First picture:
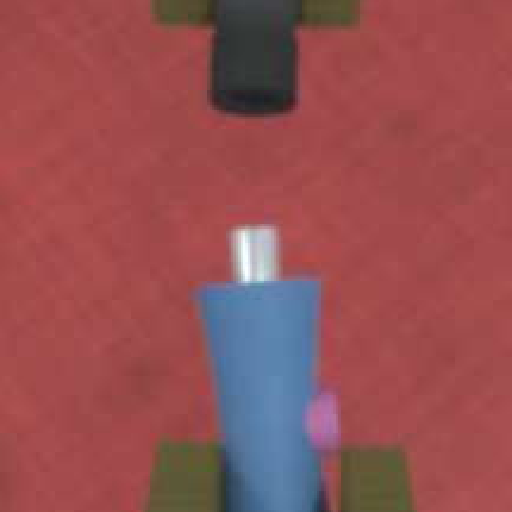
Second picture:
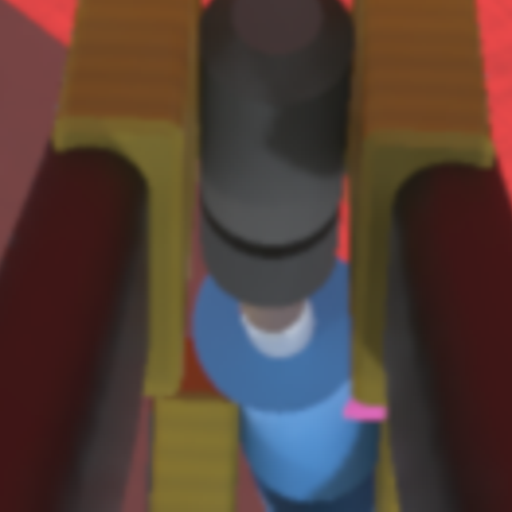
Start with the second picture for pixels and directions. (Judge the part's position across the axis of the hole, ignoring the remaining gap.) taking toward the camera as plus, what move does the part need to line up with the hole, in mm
+2.1 mm
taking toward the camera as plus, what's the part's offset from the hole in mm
-2.1 mm
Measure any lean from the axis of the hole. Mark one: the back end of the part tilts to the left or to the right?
right
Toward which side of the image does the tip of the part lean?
Left
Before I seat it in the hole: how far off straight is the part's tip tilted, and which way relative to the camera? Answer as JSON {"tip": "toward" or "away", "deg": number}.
{"tip": "toward", "deg": 10}
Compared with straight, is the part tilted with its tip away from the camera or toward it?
It's tilted with its tip toward the camera.
